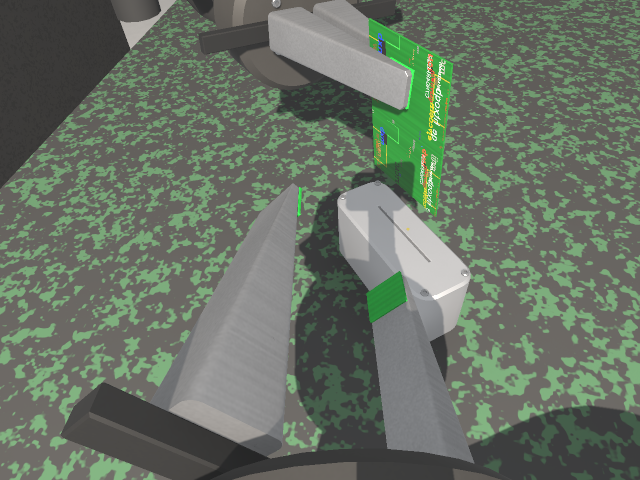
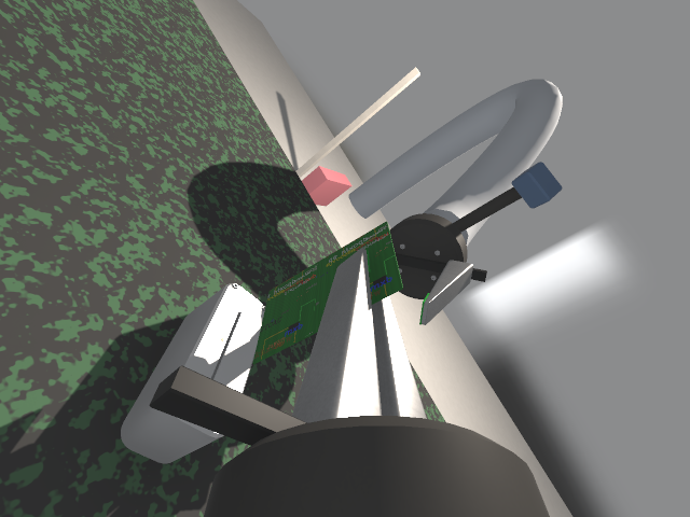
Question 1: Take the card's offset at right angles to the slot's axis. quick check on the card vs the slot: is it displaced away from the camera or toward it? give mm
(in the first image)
away from the camera, 2.2 mm

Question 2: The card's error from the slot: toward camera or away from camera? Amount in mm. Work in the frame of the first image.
Away from camera, 2.2 mm.

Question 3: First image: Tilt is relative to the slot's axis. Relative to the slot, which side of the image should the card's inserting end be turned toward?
Left

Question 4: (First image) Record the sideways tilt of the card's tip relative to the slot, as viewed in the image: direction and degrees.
Right, 3°

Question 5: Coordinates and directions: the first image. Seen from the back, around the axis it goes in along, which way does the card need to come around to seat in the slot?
Clockwise

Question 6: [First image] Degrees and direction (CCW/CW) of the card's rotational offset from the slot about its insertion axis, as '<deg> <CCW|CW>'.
4 CCW

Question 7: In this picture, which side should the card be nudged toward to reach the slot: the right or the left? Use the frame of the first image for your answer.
It should be nudged toward the right.

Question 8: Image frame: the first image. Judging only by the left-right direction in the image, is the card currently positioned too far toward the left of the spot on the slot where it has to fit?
Yes

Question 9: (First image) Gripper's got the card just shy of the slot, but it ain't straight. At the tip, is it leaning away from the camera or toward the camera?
Away
